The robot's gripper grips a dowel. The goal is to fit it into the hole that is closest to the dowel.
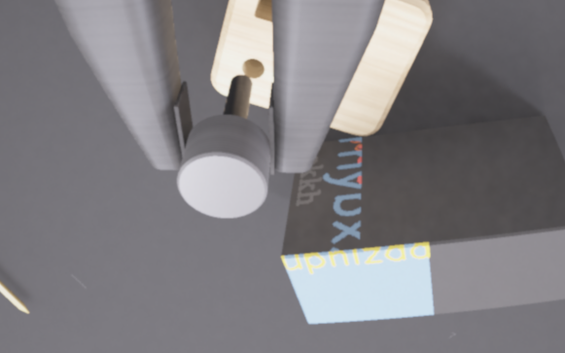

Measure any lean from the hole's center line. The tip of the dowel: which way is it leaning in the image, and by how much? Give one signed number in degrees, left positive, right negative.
5°
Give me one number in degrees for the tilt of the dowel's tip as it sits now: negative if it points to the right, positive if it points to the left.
+5°
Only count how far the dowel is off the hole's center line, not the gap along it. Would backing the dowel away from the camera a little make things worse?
No
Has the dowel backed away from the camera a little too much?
No
